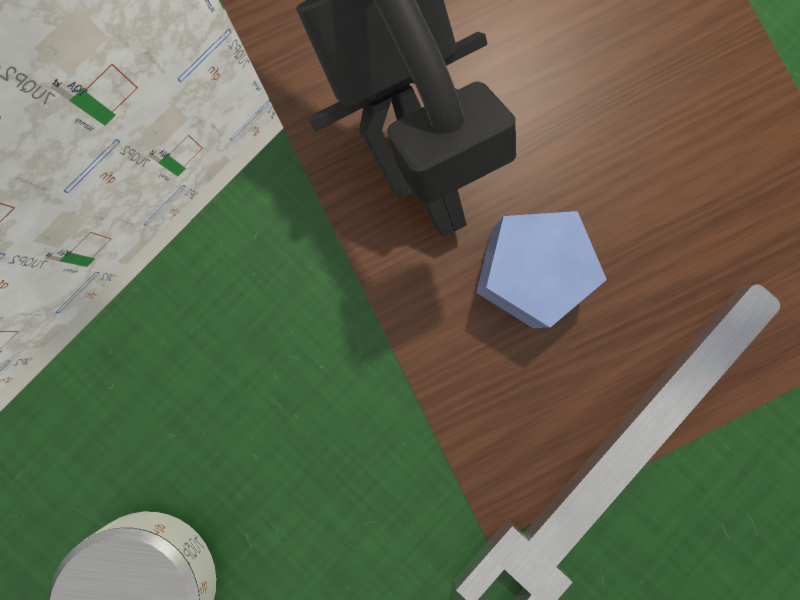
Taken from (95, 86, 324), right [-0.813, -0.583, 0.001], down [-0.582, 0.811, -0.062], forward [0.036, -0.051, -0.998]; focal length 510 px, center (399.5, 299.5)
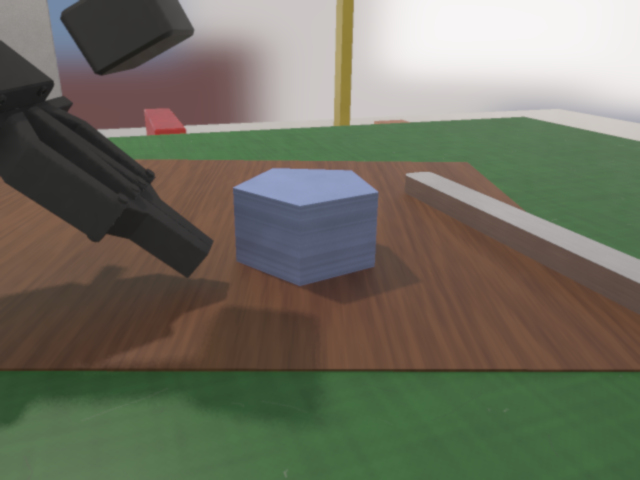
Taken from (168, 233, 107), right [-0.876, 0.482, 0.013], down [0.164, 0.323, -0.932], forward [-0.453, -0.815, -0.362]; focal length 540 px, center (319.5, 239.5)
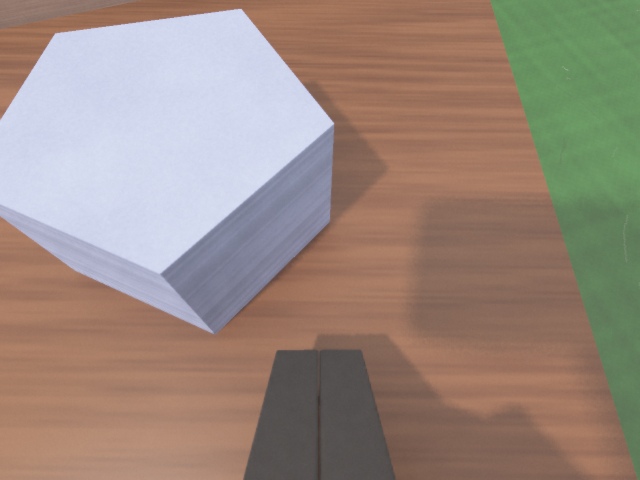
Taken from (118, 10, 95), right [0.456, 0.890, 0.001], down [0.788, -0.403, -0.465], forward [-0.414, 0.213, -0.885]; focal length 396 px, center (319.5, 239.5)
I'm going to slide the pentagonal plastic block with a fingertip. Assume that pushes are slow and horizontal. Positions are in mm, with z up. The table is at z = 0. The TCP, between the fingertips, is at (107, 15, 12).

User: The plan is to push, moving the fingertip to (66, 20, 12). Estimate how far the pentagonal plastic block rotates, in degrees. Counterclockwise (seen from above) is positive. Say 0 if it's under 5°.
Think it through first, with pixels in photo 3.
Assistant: The push goes from (319, 380) to (261, 214).
In photo 3, it goes mostly up.
The center of mass is at (182, 169). Projected to the push's height, it's at (191, 186).
The push's line passes right of the center of mass.
Pushing up, right of the center of mass, turns it counterclockwise.
Answer: 12
